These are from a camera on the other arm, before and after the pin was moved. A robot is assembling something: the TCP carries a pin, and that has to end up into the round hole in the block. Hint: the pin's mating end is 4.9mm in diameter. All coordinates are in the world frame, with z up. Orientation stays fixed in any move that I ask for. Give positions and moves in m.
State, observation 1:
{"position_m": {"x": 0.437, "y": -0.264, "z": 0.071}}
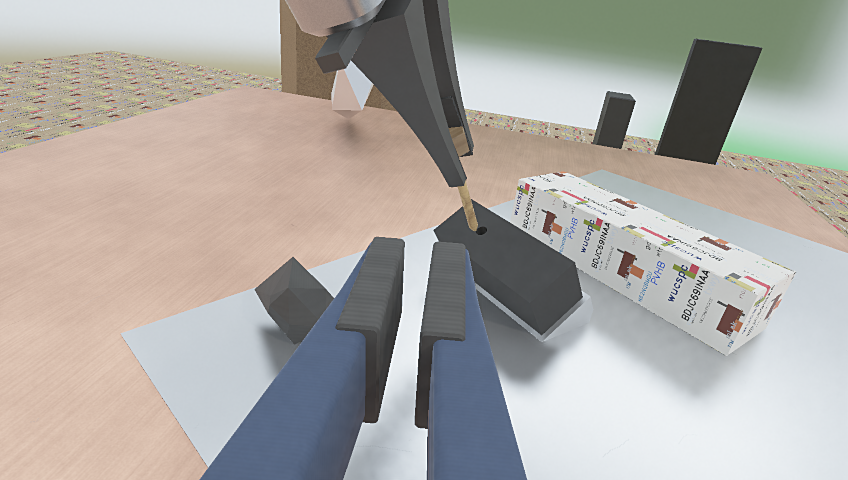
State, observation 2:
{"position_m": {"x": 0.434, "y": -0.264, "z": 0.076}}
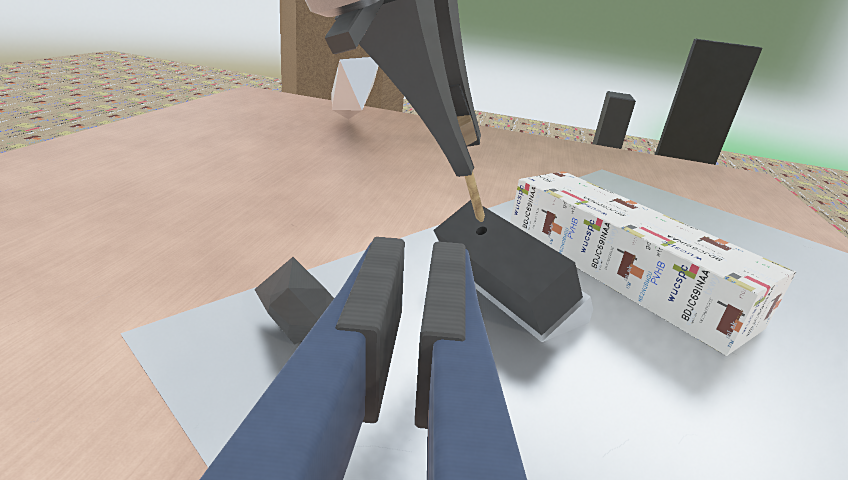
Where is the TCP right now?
{"x": 0.434, "y": -0.264, "z": 0.076}
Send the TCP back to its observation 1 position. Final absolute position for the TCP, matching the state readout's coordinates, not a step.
{"x": 0.437, "y": -0.264, "z": 0.071}
